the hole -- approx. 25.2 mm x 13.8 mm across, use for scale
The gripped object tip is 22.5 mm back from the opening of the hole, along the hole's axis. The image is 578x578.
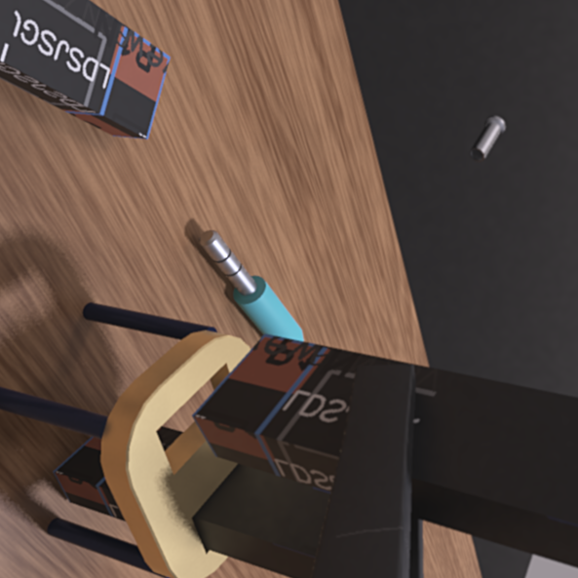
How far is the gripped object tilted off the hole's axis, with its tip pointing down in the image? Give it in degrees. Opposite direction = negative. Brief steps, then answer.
Tip at (237, 392)
50 mm back along its center line: (457, 448)
If it were straight, that would be at (464, 446)
The difference has a component of 3.6 px down in the image
At about 5.78 px/mm, that's 3.6 / 5.78 = 0.6 mm
Its rear end leans asin(0.6 / 50) = 1° that way, so its tip points up in the image
=> -1
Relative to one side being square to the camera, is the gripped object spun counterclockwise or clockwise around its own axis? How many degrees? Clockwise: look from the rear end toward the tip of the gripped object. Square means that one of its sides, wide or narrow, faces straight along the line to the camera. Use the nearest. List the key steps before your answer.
Across its tip, its midline runs from (203, 432) to (268, 356)
Square to the camera, that would run from (221, 445) to (253, 341)
So it's rolled about 35° clockwise
=> Clockwise, 35°
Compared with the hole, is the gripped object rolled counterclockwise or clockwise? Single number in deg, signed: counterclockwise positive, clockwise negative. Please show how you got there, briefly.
Across its tip, its midline runs from (203, 432) to (268, 356)
Matched to the hole, that would run from (201, 427) to (270, 361)
So it's rolled about 7° counterclockwise
=> 7
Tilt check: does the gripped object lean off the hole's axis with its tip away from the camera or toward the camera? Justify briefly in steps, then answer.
Tip at (237, 392)
50 mm back along its center line: (457, 448)
If it were straight, that would be at (464, 446)
The difference has a component of 6.5 px toward the camera
At about 1.78 px/mm, that's 6.5 / 1.78 = 3.7 mm
Its rear end leans asin(3.7 / 50) = 4° that way, so its tip points away from the camera
=> Away
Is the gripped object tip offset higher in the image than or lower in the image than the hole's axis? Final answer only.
Higher
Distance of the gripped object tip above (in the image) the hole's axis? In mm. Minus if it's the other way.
7.0
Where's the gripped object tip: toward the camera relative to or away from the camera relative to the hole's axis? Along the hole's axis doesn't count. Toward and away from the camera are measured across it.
Toward
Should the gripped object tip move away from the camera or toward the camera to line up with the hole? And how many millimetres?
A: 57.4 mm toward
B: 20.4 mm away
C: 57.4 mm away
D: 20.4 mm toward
B
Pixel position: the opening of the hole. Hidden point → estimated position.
(200, 416)
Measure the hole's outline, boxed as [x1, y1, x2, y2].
[155, 362, 239, 475]
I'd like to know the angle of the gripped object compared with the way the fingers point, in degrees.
66°
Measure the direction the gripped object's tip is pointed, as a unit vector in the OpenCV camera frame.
[-0.89, -0.13, 0.43]
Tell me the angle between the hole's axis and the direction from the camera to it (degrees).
52°
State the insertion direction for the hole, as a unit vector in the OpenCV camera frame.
[-0.92, -0.15, 0.36]
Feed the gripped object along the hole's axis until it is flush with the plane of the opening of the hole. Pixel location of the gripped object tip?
(152, 371)
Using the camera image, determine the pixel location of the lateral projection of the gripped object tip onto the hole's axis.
(280, 437)
